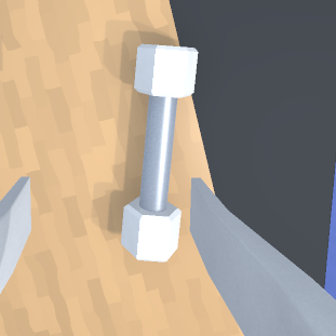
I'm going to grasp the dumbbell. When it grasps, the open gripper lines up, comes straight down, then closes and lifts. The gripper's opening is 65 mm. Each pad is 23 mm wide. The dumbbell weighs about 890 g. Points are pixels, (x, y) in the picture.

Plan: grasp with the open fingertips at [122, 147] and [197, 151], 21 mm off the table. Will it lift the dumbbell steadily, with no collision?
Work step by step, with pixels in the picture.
Way in: clear.
The fingers overlap it by 13 mm from their tips.
Width at the pads: 24 mm
Once gripped, the pads press on it head-on.
Weight: about 890 g
Center of mass: [158, 151], 2 mm horizontally from the middle of where it's gripped
The pads can hold that.
Answer: Yes
